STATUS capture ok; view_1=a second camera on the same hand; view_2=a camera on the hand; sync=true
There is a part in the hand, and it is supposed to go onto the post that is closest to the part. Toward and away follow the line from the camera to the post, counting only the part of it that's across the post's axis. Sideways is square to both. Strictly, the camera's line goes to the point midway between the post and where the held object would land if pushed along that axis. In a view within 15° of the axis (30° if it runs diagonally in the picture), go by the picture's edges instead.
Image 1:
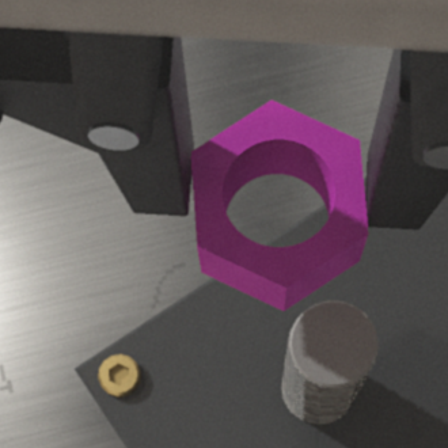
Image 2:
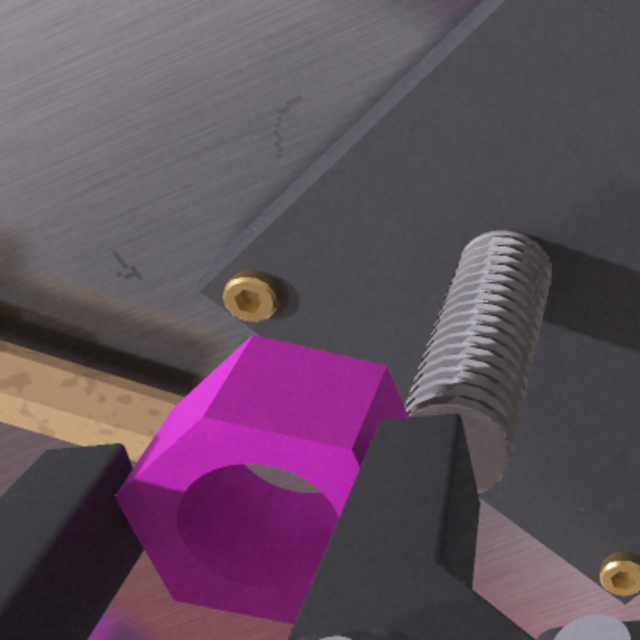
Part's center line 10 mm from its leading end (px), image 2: (260, 525)
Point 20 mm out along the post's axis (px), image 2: (398, 630)
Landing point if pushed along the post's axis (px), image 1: (275, 248)
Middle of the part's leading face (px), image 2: (303, 436)
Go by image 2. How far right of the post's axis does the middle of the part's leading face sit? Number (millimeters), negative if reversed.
-13
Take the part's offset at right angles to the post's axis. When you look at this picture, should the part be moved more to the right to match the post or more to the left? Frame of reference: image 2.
right
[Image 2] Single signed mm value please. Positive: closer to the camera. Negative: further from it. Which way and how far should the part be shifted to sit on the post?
-7
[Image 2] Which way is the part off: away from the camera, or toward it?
toward
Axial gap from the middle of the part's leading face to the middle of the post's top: 10 mm
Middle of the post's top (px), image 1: (333, 343)
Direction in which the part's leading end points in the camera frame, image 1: [0.01, 0.15, 0.99]
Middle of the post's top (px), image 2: (450, 455)
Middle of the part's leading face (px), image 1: (277, 223)
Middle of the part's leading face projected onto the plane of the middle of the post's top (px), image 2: (338, 362)
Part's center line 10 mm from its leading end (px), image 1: (278, 193)
